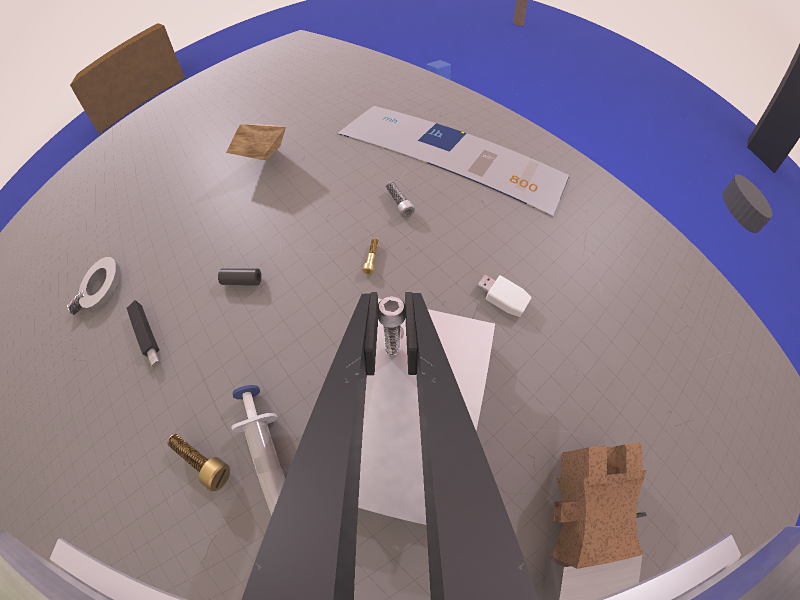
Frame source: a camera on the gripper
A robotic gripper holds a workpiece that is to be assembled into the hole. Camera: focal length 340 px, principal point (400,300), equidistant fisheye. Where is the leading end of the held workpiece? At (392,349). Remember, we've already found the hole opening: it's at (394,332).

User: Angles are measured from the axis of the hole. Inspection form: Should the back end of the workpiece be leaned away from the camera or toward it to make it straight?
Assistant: The back end should be leaned 12° toward the camera.
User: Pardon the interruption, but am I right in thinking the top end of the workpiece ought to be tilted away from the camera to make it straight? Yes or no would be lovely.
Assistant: No
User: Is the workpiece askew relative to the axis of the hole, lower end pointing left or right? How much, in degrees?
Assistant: 3 deg left
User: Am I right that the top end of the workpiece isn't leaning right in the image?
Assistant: No
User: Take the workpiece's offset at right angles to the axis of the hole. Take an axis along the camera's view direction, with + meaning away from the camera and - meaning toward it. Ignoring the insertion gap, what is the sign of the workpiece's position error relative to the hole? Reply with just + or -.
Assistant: -
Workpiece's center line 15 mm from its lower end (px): (391,326)
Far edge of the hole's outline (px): (393,324)
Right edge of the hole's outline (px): (404,331)
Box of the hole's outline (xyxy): [385, 324, 404, 341]
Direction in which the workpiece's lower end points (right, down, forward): [0.00, 0.66, 0.76]
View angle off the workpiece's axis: 33 deg
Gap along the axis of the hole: 1 mm
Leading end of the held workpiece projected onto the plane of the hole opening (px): (392,350)
